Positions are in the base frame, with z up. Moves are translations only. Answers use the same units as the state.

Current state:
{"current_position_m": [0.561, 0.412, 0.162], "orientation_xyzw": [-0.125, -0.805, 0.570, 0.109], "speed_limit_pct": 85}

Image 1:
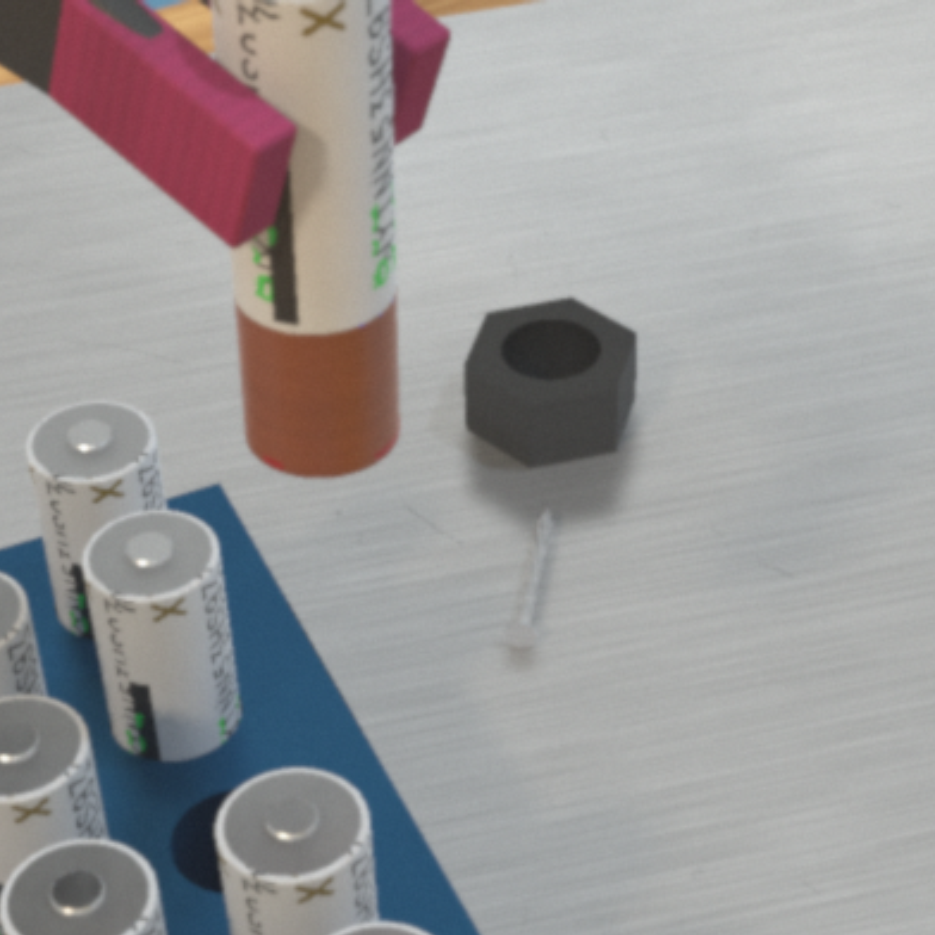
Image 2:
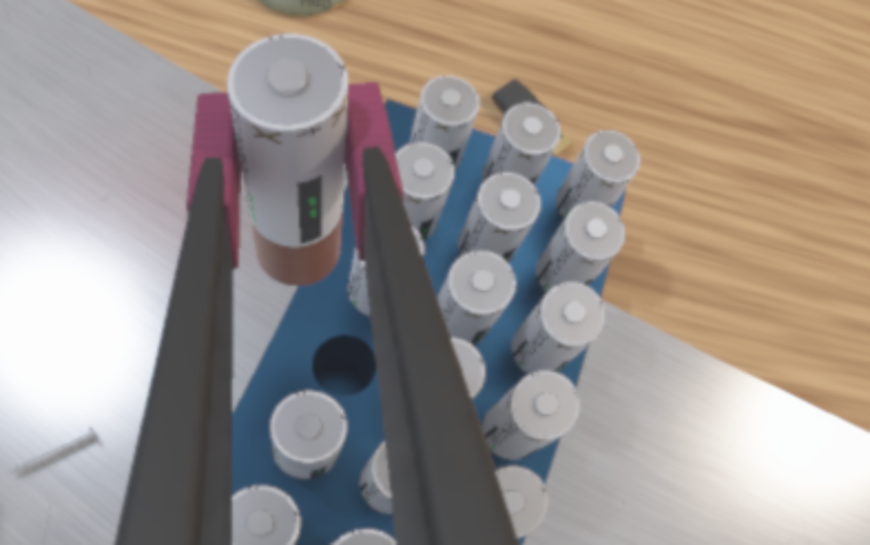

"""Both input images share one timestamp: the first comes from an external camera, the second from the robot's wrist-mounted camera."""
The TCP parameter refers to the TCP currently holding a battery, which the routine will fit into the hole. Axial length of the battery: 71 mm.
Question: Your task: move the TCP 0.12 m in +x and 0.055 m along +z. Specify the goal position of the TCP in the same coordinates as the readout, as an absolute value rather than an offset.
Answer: [0.681, 0.412, 0.217]
